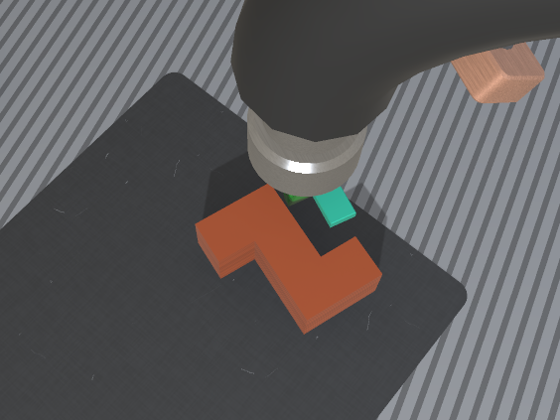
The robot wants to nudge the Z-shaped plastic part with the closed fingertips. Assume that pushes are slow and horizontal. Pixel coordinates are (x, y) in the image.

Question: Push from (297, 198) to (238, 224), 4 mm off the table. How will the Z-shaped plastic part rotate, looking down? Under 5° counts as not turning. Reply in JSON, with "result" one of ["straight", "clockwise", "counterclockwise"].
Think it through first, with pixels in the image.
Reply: In the image, it goes mostly left.
The center of mass is at (286, 258). Projected to the push's height, it's at (285, 264).
The push's line passes above the center of mass.
Pushing left, above the center of mass, turns it counterclockwise.
Answer: {"result": "counterclockwise"}
